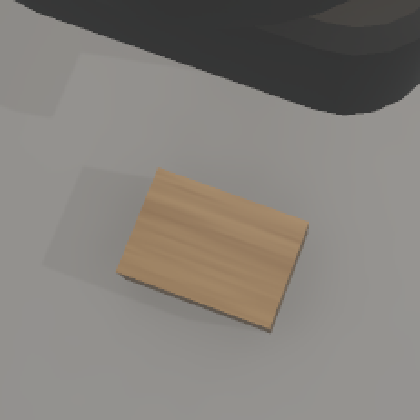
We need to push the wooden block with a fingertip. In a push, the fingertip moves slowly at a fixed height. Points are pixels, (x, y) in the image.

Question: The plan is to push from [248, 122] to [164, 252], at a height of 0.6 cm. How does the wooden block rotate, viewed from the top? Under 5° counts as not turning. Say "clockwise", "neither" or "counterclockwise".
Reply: counterclockwise
